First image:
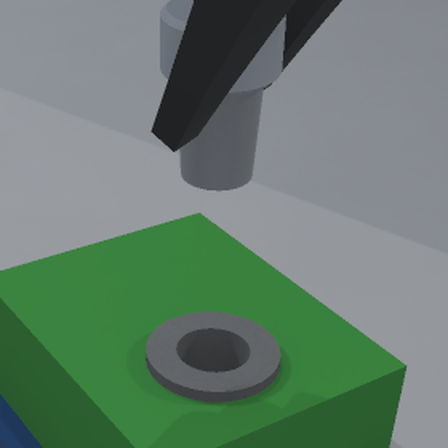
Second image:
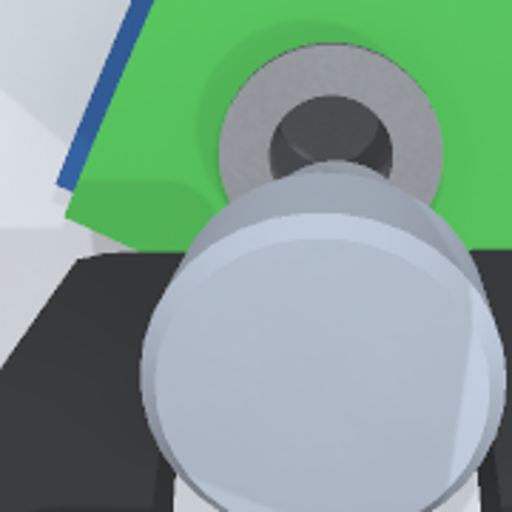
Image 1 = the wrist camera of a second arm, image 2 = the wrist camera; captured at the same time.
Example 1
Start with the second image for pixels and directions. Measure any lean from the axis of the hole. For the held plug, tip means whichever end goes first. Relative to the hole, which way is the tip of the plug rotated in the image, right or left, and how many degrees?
Right, 2.3 degrees
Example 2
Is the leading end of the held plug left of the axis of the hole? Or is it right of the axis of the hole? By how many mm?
Right, 0.1 mm
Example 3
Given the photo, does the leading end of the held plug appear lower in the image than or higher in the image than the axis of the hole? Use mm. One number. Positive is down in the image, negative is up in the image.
-1.7
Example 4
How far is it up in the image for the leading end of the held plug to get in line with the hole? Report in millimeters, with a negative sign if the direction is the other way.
-1.7
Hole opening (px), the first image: (213, 349)
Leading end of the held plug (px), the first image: (216, 173)
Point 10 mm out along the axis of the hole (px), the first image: (216, 307)
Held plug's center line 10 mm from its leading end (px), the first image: (218, 119)
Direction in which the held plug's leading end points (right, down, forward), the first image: [0.00, 0.78, 0.62]
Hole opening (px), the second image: (331, 156)
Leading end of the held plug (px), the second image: (336, 237)
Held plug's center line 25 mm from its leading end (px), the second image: (323, 370)
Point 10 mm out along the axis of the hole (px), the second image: (331, 177)
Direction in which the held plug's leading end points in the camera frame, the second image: [0.05, -0.28, 0.96]
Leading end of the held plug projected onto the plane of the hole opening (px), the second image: (331, 142)
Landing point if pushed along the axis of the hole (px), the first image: (205, 346)
